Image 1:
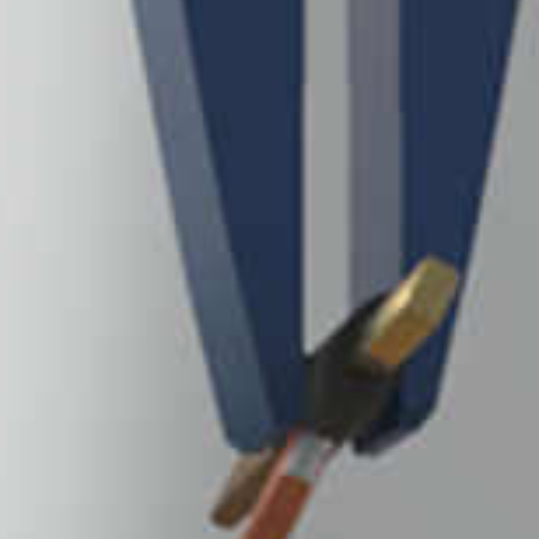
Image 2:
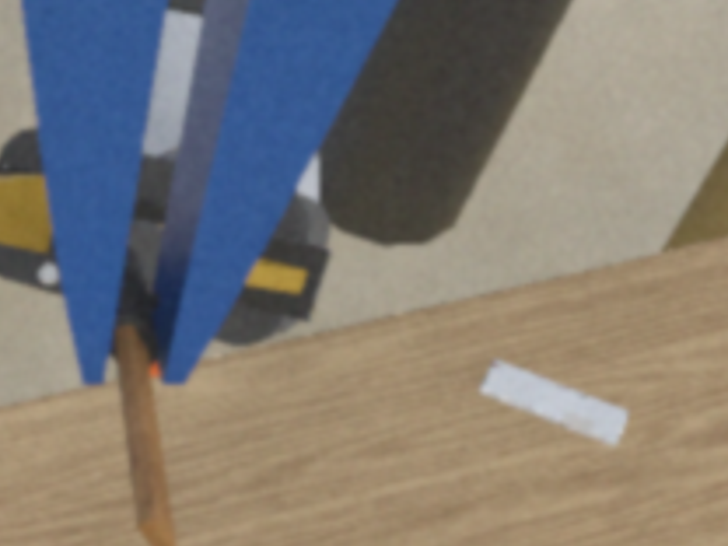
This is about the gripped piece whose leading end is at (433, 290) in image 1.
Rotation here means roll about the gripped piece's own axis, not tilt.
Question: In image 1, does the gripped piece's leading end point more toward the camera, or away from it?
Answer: Toward
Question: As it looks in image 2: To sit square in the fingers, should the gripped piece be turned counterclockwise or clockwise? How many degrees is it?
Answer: Clockwise, 26.8°
